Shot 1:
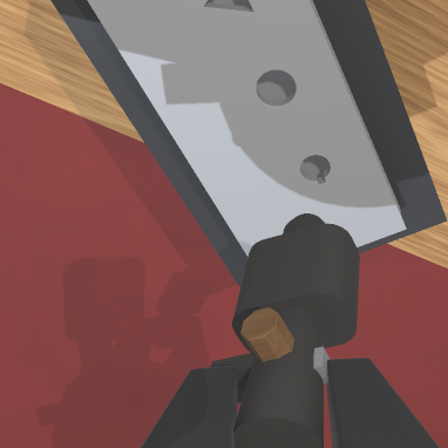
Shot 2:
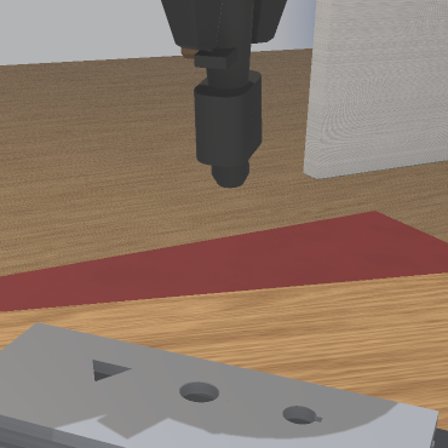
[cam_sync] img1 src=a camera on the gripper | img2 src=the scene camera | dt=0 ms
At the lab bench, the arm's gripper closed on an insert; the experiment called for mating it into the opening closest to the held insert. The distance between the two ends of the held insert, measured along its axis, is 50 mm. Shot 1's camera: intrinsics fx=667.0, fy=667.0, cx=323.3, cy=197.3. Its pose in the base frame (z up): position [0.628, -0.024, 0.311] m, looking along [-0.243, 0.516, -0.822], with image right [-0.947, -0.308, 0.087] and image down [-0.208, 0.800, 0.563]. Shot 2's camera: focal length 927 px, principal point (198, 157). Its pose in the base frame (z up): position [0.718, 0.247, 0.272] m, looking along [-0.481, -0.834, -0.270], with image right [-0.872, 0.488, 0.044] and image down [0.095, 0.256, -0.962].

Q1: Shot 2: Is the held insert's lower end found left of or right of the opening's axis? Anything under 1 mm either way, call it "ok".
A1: right
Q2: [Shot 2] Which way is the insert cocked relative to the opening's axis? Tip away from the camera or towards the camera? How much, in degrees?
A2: away, 8°
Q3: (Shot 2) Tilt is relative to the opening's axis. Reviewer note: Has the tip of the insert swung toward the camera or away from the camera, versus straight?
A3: The tip has swung 8° away from the camera.
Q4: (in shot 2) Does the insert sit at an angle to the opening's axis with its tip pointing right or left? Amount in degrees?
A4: right, 4°
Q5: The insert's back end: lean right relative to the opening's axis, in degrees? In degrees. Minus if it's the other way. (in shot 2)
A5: -4
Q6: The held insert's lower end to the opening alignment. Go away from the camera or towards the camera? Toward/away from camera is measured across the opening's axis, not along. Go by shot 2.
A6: towards
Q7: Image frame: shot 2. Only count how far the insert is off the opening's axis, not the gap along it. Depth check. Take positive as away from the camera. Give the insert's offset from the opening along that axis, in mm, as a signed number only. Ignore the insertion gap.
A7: +1.7
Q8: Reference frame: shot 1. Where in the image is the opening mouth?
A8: (276, 88)
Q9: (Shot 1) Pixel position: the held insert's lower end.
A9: (308, 227)
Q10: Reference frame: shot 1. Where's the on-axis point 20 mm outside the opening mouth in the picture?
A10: (278, 123)
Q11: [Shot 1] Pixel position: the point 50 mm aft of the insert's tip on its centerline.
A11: (277, 445)
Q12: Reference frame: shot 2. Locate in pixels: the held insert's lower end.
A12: (230, 182)
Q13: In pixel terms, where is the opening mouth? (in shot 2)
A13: (199, 391)
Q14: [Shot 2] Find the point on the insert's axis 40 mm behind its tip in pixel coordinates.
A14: (227, 32)
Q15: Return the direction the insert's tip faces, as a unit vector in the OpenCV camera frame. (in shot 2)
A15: [0.04, 0.91, 0.40]
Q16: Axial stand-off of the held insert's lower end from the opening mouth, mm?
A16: 60.0 mm
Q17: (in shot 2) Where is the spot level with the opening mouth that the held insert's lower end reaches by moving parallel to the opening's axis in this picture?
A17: (218, 389)
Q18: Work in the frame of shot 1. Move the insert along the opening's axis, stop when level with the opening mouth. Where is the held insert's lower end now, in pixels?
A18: (293, 97)
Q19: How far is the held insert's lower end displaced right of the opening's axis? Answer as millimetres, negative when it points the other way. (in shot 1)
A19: 4.6
